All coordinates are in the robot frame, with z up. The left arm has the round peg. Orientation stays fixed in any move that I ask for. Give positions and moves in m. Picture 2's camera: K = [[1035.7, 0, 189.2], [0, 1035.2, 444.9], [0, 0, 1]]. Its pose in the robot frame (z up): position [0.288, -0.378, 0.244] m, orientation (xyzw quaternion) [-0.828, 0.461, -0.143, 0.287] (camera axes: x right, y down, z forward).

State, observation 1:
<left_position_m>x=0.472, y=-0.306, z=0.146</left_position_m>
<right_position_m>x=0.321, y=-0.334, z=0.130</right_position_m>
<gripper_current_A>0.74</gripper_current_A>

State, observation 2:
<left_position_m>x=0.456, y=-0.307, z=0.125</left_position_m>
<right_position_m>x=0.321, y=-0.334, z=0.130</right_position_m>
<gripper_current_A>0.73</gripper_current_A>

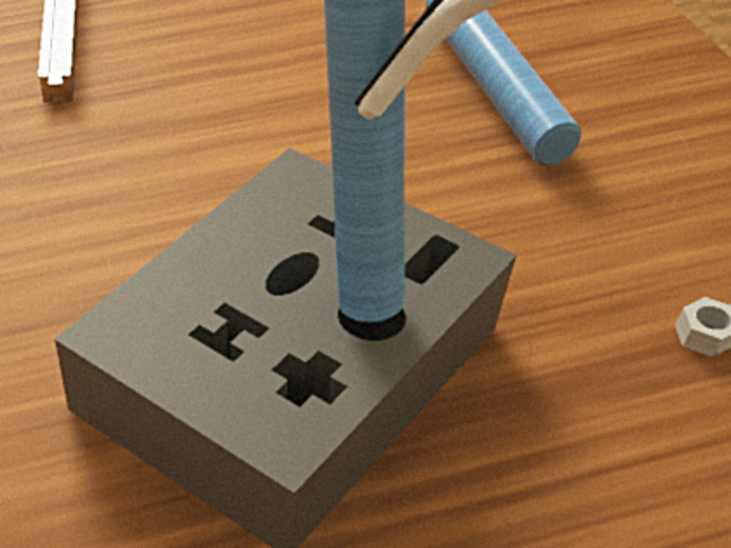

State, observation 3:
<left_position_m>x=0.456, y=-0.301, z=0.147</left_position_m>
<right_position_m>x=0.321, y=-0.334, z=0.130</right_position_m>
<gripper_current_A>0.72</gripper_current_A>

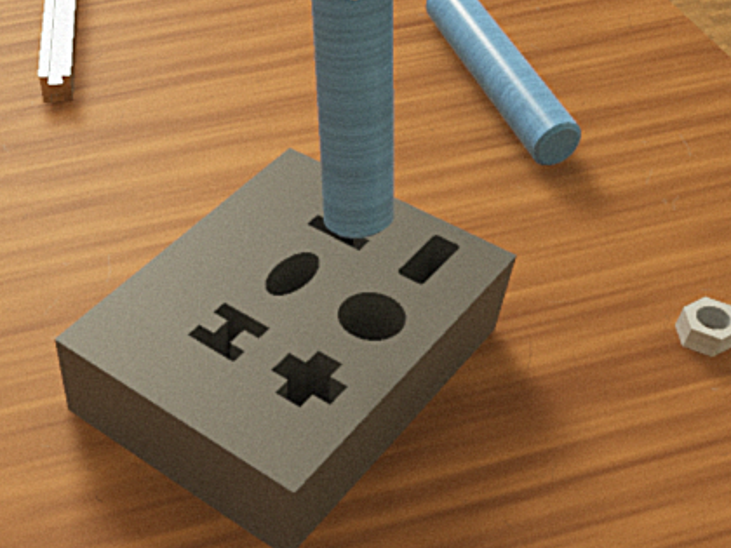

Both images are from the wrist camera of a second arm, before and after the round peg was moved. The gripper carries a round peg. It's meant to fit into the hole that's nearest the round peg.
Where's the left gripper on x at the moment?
0.456
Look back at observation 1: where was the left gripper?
x=0.472, y=-0.306, z=0.146
